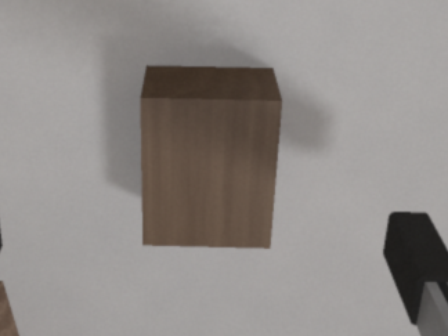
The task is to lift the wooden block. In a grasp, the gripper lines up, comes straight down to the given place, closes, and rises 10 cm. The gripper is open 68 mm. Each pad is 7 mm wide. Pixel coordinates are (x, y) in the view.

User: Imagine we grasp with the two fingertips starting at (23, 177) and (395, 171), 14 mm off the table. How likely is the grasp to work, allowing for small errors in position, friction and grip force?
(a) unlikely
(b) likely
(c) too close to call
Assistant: c
